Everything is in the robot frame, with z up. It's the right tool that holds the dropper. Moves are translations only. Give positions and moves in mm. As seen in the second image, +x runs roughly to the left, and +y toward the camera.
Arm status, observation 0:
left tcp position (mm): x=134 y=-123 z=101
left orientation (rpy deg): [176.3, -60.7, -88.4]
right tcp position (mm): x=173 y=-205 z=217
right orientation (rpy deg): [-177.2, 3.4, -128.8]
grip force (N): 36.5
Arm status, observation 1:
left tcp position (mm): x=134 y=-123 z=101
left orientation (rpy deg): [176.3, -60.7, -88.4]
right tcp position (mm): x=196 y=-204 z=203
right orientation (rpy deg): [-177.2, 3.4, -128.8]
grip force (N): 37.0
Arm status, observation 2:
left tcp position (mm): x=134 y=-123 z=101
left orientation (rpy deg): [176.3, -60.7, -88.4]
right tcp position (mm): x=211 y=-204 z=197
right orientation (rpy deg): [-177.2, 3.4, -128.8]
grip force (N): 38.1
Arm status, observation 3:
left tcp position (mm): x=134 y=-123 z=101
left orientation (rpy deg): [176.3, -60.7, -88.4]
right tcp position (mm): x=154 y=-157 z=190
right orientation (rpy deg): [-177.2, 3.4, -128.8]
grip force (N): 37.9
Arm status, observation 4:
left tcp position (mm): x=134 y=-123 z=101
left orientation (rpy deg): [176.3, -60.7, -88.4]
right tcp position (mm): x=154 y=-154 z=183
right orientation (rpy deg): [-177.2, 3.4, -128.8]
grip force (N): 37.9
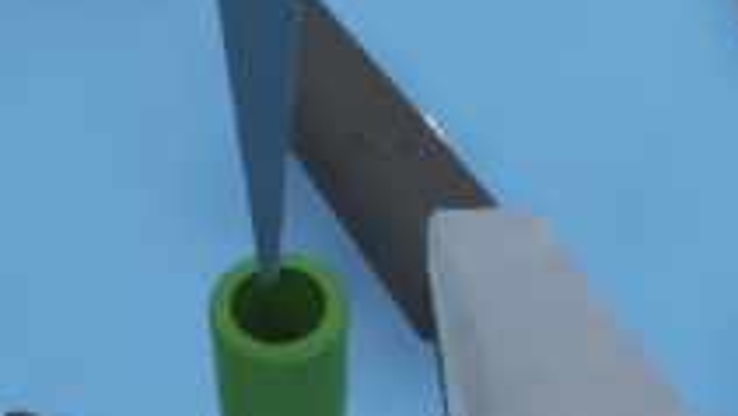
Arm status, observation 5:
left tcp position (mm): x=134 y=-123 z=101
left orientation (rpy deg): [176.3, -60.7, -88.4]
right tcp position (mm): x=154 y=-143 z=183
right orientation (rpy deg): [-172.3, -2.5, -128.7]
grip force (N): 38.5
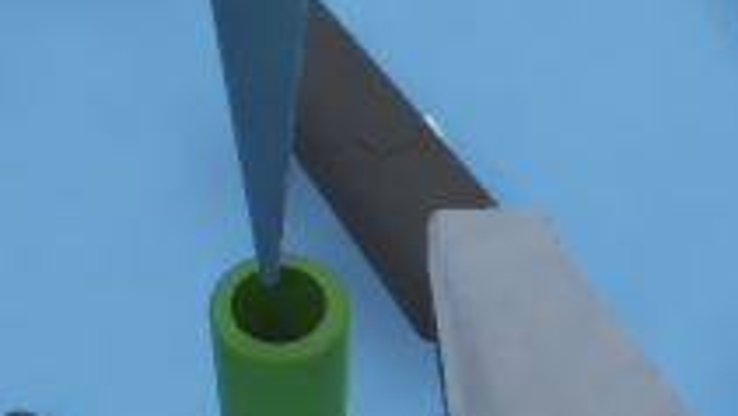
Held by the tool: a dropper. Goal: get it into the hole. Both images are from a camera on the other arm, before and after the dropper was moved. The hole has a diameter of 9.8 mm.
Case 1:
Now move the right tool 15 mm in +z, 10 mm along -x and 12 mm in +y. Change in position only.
x=-10 y=12 z=15

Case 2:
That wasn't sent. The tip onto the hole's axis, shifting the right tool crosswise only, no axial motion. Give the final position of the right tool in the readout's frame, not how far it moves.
x=153 y=-140 z=183
